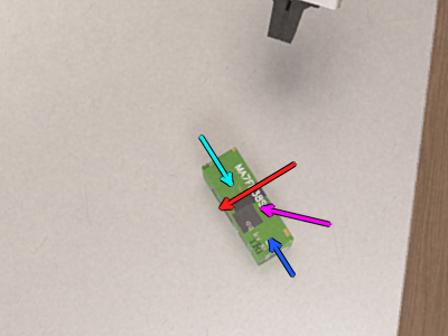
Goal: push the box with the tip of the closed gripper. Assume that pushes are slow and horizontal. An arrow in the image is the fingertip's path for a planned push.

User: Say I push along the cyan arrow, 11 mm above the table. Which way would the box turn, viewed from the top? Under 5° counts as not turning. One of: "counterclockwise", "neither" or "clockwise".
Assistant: neither
